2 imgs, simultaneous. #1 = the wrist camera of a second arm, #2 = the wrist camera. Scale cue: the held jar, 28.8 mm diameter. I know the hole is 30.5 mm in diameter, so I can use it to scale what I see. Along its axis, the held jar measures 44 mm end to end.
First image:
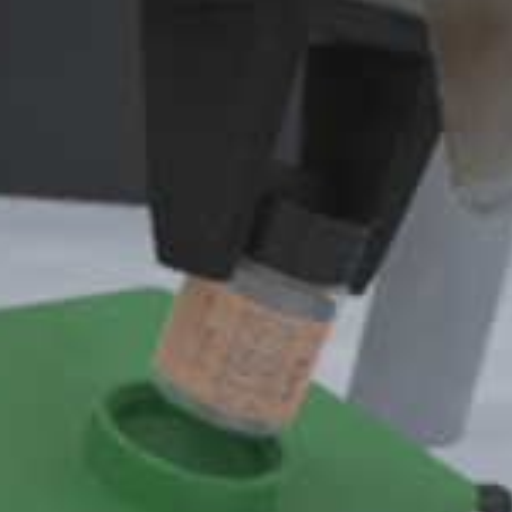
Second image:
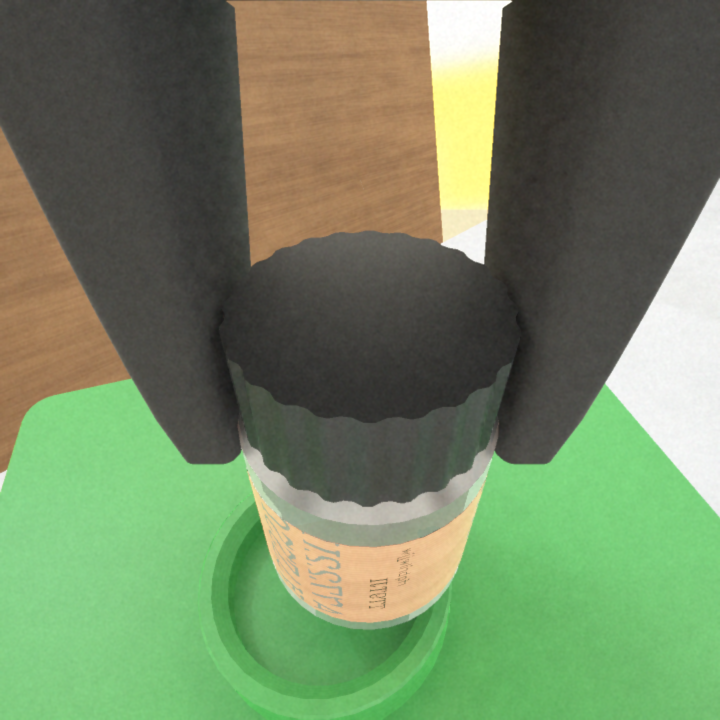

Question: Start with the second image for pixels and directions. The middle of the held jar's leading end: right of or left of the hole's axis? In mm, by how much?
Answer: Right, 7.2 mm
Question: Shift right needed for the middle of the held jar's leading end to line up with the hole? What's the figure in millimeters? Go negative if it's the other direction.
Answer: -7.2
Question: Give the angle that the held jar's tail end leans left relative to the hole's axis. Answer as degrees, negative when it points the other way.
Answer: -4
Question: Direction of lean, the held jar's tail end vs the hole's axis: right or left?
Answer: Right
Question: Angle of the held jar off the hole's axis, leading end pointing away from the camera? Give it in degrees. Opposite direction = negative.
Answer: 1
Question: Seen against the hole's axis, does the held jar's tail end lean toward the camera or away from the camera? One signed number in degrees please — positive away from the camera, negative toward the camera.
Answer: -1
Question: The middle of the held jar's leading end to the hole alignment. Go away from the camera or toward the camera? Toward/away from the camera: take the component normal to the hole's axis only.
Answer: Toward
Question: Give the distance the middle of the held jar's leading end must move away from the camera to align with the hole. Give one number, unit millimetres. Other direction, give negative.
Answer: -2.3
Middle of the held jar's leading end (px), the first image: (216, 402)
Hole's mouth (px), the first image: (195, 429)
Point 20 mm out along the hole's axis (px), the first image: (228, 334)
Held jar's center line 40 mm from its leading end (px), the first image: (297, 209)
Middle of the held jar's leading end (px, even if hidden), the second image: (365, 532)
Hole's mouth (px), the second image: (324, 567)
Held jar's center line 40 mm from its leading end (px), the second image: (369, 338)
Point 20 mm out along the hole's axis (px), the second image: (306, 497)
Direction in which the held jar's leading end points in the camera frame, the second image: [0.00, 0.72, 0.70]
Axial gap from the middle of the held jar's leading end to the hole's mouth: 3.3 mm
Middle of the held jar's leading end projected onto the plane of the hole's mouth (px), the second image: (367, 542)
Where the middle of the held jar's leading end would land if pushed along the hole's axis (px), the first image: (211, 417)
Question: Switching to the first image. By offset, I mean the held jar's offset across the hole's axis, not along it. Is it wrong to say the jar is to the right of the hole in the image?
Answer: No
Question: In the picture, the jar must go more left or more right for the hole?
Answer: More left
